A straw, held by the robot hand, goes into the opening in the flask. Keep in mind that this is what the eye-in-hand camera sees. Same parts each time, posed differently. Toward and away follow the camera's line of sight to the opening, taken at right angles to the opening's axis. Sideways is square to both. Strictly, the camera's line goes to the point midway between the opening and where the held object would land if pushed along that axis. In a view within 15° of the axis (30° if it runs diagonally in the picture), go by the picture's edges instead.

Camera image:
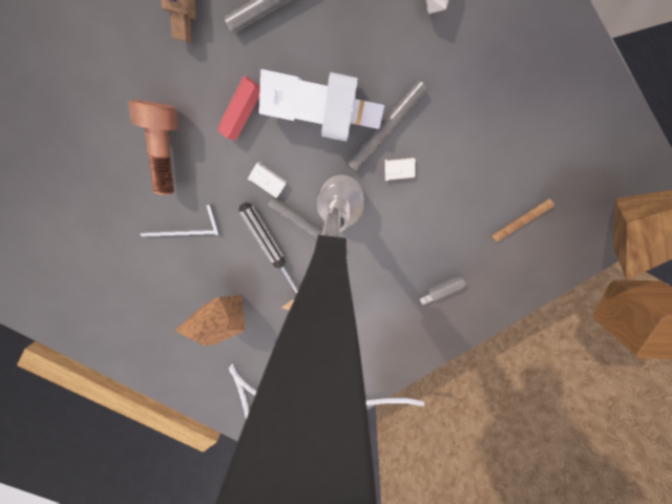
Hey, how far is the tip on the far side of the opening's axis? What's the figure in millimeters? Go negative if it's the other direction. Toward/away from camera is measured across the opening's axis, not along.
-5

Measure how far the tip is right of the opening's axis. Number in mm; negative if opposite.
-4

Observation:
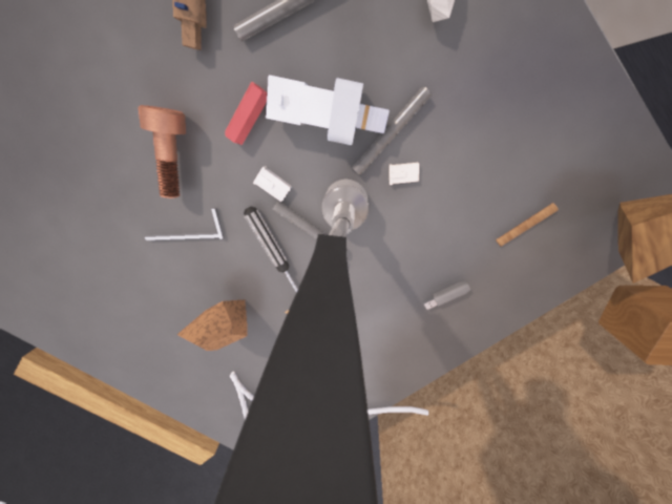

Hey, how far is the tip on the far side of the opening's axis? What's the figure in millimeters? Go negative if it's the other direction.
0

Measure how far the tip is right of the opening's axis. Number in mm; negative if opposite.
0

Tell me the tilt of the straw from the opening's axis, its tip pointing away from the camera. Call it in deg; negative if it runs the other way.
+4

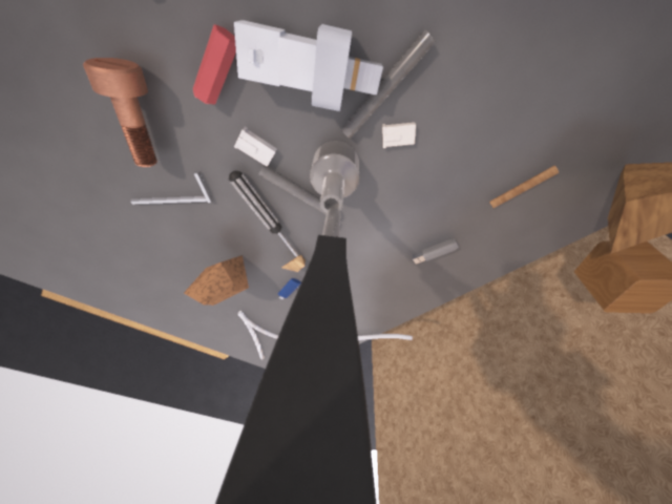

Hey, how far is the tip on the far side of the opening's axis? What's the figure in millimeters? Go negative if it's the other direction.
+5

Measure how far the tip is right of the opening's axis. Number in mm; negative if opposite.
+2

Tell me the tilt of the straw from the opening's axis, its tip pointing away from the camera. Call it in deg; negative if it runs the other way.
+16

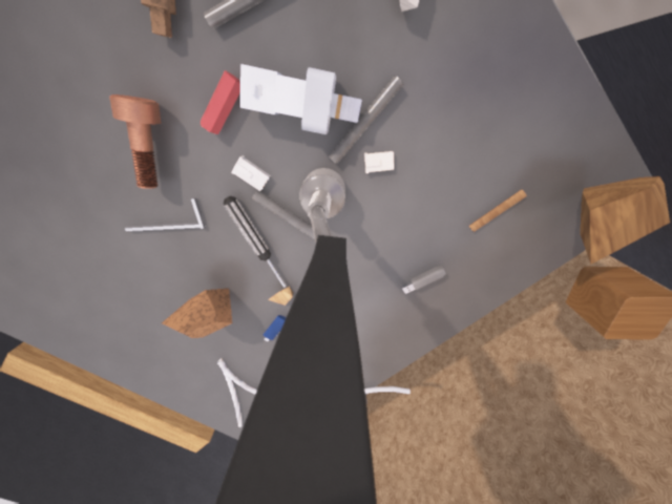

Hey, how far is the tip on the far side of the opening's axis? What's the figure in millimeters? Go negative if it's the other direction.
-4

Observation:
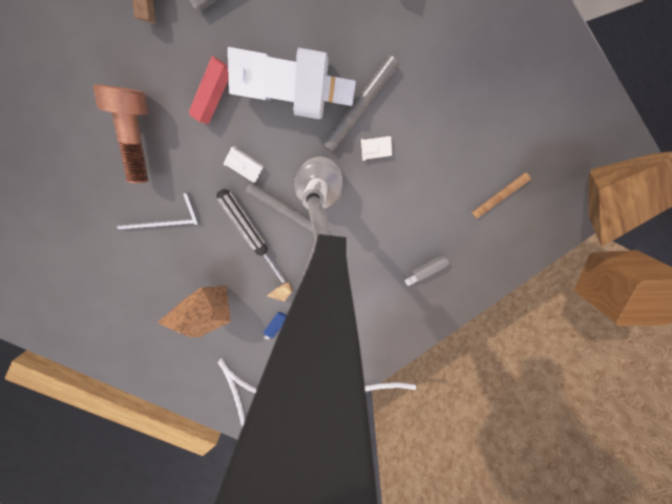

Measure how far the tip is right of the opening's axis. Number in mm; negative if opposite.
+2

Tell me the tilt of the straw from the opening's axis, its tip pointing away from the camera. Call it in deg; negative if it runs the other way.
-2

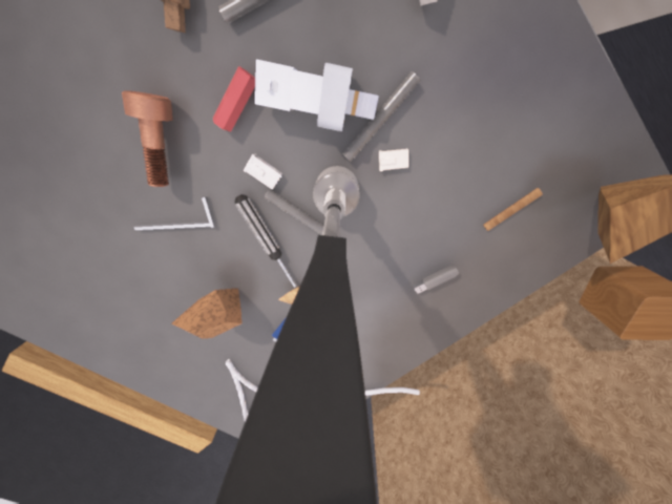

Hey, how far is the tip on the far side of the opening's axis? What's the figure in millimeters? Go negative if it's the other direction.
0

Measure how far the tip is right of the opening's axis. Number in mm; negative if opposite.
0

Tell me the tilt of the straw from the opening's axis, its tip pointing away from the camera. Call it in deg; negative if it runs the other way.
0

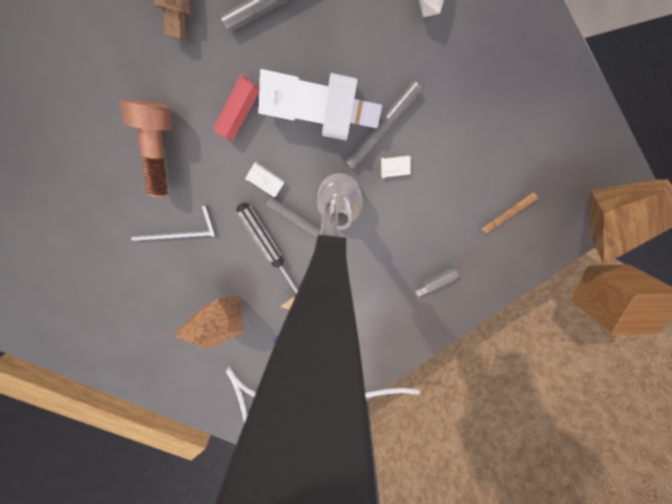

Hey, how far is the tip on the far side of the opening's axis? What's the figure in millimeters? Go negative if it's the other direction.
-10

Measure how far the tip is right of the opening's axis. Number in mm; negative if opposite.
-7

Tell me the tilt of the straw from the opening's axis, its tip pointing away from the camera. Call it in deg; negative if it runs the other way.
-3

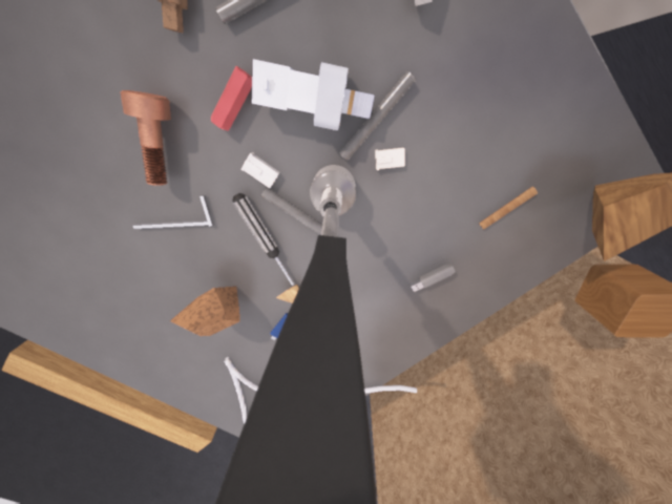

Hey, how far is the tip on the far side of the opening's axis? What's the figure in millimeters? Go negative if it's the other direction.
0

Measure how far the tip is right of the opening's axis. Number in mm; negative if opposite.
+2

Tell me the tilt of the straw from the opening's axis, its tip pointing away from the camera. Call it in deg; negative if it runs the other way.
0
